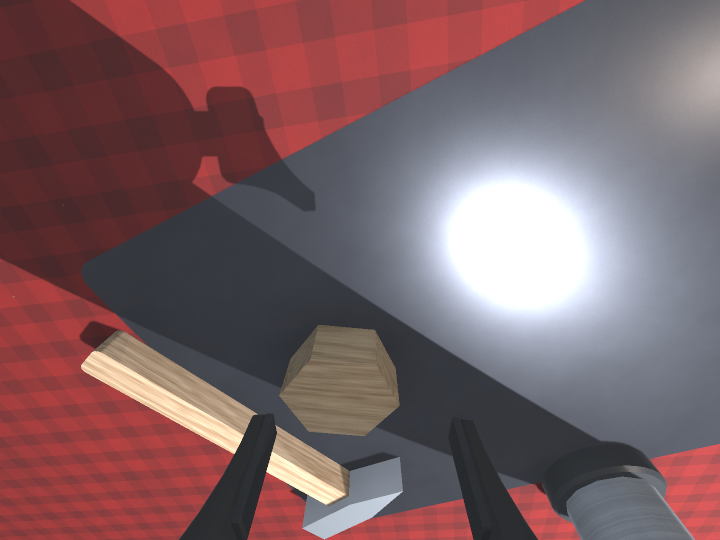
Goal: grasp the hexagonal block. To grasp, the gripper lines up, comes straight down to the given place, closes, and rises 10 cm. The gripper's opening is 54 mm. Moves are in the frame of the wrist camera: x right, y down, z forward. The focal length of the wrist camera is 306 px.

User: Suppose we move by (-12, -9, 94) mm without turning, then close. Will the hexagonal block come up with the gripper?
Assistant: No.

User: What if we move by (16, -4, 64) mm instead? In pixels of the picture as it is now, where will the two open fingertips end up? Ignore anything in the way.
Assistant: (340, 353) and (444, 355)

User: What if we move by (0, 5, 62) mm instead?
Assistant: (308, 373) and (413, 375)

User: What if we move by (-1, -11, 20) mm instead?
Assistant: (286, 367) and (430, 369)

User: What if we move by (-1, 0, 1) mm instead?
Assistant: (274, 421) and (447, 425)

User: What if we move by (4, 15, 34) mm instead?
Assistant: (306, 417) and (434, 420)

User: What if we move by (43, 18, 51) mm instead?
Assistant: (395, 407) and (509, 410)

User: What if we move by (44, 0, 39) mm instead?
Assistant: (399, 378) and (523, 380)

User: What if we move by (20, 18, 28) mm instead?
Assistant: (345, 433) and (479, 437)
